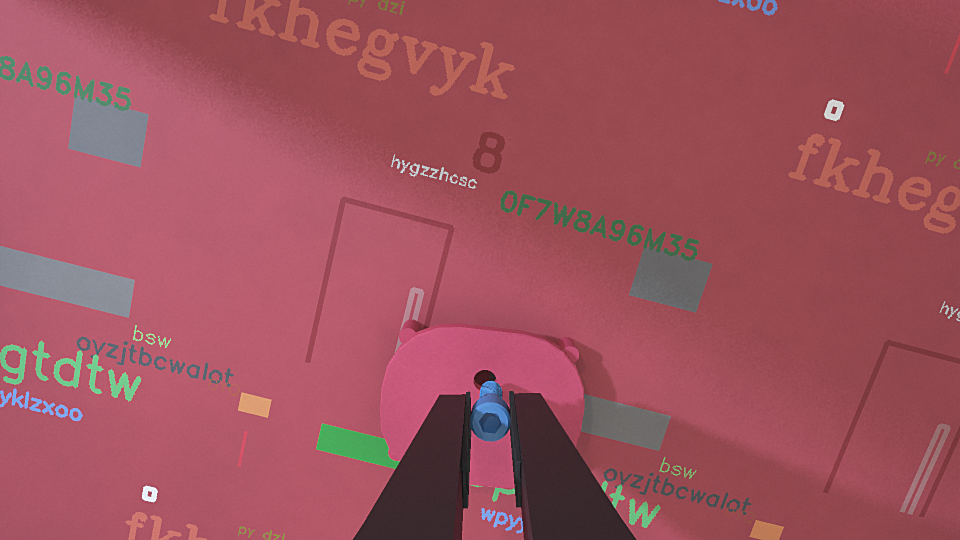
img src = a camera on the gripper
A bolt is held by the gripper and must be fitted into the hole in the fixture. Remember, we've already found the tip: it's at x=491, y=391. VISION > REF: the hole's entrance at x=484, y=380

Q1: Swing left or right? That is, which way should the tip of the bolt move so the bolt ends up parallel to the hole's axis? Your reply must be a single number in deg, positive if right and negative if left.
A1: -1
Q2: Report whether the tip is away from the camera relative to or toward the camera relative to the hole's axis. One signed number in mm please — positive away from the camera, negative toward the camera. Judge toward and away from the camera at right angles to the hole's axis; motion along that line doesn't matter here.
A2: +0.8
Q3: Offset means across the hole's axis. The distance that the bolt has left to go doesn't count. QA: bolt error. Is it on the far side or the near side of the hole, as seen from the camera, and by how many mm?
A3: Far side, 0.8 mm
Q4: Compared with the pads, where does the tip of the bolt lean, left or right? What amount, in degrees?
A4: Right, 1°
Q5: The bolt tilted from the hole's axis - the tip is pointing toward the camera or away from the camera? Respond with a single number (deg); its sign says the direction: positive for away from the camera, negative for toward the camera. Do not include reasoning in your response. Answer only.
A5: +5
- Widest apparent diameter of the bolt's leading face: 22 px
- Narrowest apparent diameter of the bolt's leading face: 21 px
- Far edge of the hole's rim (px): x=485, y=391
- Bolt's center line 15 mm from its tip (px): x=490, y=410
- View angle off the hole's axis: 22°
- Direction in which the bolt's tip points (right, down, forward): [0.02, -0.11, 0.99]
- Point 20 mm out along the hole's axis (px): x=484, y=411
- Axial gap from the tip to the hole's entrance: 5.5 mm
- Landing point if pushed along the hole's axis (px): x=490, y=383
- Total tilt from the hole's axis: 5°
